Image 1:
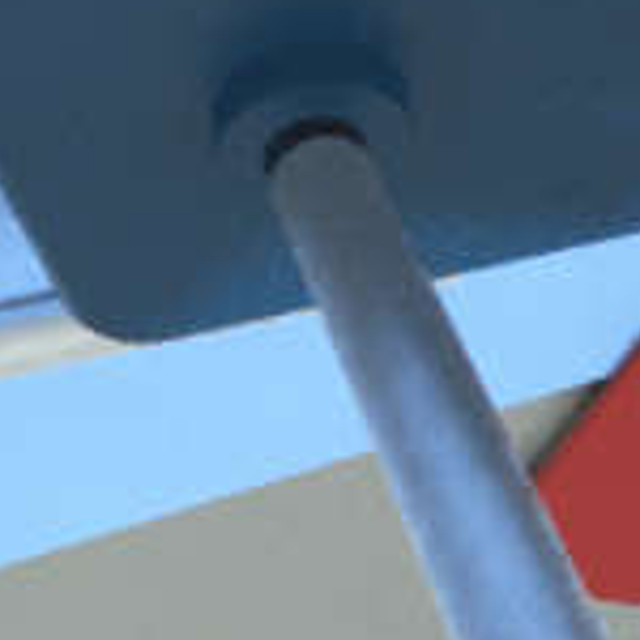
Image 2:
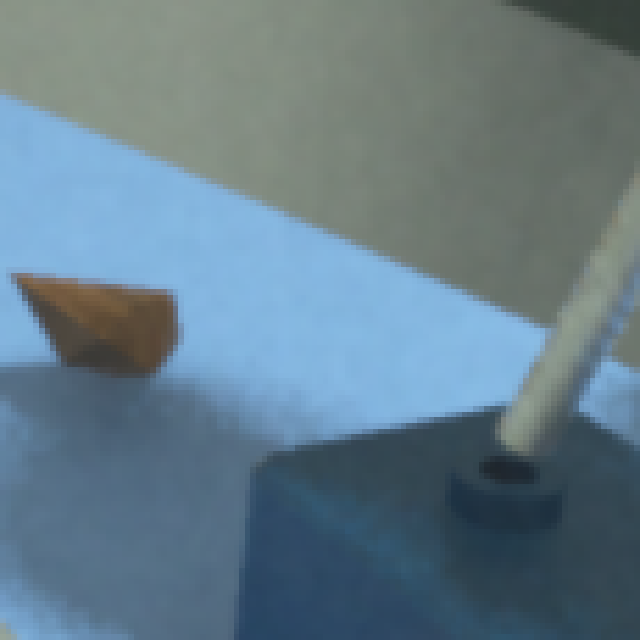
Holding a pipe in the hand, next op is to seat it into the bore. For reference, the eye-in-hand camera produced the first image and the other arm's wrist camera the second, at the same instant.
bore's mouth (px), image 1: (315, 154)
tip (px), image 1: (322, 182)
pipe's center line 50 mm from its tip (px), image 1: (508, 594)
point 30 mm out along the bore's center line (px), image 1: (356, 468)
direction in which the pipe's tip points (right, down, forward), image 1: [0.00, -0.55, 0.84]
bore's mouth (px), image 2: (509, 471)
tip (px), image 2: (523, 442)
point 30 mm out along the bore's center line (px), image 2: (542, 254)
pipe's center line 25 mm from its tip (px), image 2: (614, 278)
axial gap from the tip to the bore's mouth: 0.0041 m
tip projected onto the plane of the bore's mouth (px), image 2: (518, 471)
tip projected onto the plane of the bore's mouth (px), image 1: (317, 143)

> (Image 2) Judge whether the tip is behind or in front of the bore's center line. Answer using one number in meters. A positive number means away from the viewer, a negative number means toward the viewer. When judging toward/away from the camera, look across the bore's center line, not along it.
0.0005

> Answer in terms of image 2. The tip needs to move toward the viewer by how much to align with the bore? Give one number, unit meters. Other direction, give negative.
0.0005

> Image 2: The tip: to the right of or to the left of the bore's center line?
right

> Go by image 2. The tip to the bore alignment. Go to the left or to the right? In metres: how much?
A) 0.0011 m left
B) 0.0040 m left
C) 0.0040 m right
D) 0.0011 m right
A

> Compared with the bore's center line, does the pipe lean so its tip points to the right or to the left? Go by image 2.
left

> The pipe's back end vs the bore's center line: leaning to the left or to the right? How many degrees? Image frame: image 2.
right, 19°

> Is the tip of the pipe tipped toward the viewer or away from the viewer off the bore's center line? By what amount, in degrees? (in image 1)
away, 18°

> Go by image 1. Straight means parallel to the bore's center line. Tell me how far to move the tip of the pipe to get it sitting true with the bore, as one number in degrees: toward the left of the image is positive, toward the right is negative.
-8°

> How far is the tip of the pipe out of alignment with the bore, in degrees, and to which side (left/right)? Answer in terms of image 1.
8 degrees, left
